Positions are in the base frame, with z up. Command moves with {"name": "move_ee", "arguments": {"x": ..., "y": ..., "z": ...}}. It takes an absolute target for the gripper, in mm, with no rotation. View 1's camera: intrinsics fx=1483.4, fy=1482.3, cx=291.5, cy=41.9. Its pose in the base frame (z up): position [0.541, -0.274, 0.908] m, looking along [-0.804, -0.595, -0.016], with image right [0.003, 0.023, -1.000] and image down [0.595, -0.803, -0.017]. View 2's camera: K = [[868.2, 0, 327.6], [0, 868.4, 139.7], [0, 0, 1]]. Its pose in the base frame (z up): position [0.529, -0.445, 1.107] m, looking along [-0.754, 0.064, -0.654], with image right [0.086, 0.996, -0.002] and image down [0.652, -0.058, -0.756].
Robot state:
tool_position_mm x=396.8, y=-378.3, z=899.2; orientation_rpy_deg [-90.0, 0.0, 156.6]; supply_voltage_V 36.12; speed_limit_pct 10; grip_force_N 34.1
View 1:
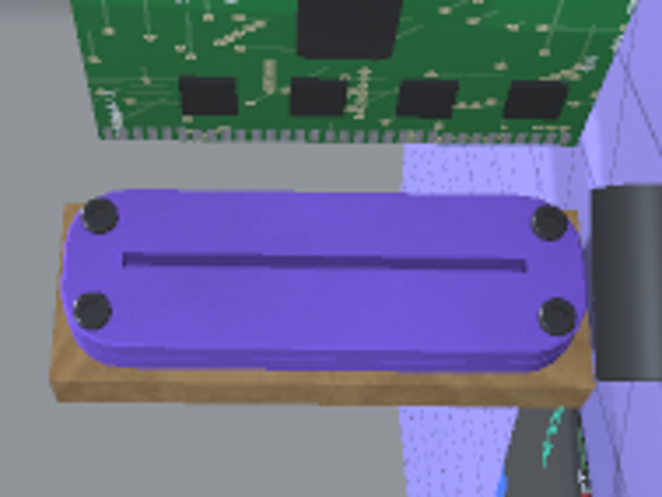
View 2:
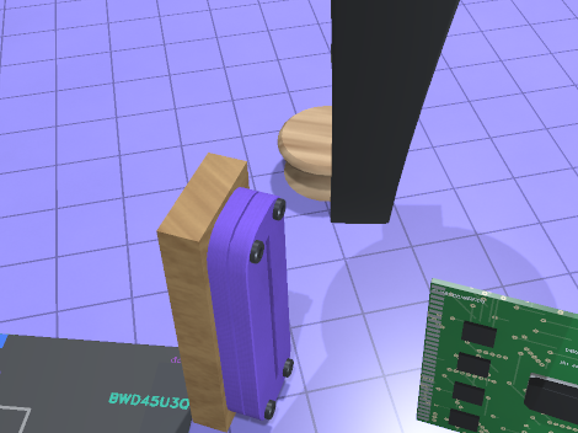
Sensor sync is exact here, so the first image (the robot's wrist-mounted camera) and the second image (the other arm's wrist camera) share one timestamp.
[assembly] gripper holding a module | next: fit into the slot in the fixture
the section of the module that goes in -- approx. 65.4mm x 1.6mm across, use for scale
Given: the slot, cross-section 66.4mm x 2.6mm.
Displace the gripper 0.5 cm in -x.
{"name": "move_ee", "arguments": {"x": 391.8, "y": -378.3, "z": 899.2}}
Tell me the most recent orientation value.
[-90.0, 0.0, 156.6]
